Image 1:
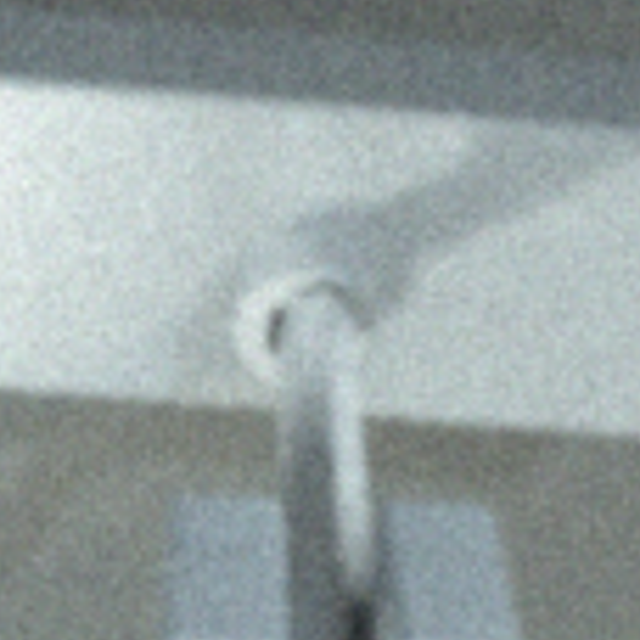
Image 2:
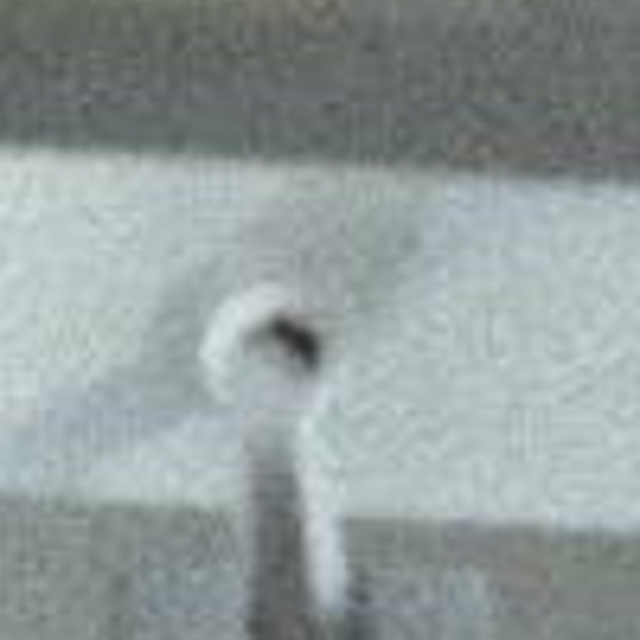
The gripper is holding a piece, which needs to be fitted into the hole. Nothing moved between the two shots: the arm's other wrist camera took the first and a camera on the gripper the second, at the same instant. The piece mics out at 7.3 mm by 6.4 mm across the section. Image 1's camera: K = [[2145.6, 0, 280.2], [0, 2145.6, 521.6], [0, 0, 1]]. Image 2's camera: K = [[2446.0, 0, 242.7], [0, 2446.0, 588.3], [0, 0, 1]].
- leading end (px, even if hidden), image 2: (266, 375)
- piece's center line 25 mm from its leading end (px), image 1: (320, 454)
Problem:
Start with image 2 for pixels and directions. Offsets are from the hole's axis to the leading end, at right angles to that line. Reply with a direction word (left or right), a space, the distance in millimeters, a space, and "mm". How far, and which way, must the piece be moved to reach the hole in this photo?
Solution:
right 1.1 mm
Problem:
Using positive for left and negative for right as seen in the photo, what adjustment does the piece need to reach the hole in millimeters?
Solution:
-1.1 mm
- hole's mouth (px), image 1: (303, 333)
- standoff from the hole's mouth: 0.06 cm
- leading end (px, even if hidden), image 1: (314, 322)
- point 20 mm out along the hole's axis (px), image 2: (287, 454)
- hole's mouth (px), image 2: (278, 356)
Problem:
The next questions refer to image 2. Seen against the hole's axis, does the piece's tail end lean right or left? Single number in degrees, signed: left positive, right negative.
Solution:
-0.9
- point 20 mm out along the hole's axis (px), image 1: (309, 428)
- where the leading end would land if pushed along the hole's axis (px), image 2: (266, 373)
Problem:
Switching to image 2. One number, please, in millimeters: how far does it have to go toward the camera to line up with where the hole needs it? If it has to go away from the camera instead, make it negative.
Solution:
+1.4 mm
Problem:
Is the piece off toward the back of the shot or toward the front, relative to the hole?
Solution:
Toward the back
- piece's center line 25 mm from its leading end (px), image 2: (280, 489)
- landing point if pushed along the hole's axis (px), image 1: (314, 319)
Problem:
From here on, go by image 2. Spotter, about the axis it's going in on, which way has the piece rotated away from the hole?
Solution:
Clockwise
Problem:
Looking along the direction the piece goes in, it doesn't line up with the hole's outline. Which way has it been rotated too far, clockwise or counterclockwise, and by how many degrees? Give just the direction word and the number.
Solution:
clockwise 12.7
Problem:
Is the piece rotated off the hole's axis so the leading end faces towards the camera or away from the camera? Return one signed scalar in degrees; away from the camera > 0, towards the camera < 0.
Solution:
2.5
